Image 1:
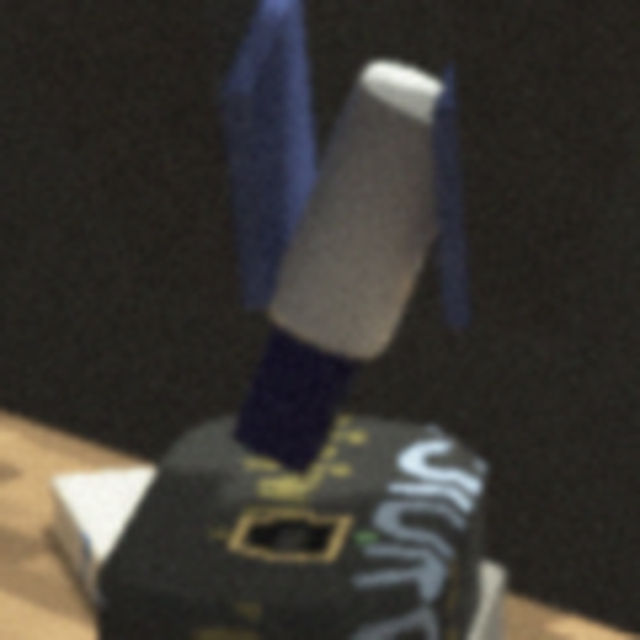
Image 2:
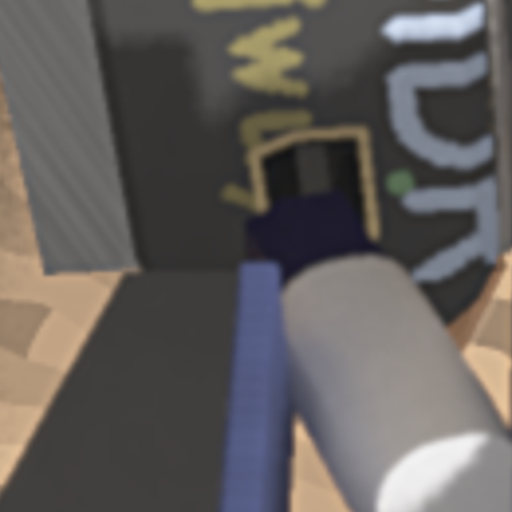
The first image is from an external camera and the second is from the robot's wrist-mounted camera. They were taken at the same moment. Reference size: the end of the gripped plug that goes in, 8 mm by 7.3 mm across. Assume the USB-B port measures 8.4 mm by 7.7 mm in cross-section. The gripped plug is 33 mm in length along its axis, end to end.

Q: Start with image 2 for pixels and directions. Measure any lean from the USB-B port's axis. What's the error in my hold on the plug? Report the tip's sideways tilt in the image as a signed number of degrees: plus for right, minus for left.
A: -20.6°
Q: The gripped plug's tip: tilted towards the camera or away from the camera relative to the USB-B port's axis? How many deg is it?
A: 6.2° away
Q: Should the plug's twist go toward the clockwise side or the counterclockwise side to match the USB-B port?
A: counterclockwise
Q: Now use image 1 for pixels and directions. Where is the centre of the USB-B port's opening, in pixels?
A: (288, 536)
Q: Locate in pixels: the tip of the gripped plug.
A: (276, 447)
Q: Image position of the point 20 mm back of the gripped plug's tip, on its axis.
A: (360, 241)
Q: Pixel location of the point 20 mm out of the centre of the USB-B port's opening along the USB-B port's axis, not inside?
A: (284, 313)
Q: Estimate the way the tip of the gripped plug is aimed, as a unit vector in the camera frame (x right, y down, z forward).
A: [-0.41, 0.81, 0.42]
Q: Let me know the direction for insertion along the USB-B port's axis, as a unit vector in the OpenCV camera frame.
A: [-0.05, 0.89, 0.46]
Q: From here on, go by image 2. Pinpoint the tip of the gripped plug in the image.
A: (292, 243)
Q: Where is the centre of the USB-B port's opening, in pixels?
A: (313, 186)
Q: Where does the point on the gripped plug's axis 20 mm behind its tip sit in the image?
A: (380, 389)
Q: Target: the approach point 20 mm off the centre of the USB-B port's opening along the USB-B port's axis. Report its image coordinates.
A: (292, 339)
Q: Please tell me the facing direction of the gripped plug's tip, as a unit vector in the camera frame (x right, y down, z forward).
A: [-0.36, -0.52, 0.78]
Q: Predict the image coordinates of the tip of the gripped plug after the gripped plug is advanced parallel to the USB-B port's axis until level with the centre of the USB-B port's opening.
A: (301, 186)
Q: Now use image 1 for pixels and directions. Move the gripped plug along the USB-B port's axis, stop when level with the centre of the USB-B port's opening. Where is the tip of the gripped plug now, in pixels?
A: (278, 535)
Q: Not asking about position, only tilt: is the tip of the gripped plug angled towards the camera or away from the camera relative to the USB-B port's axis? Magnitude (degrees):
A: 3.3° away
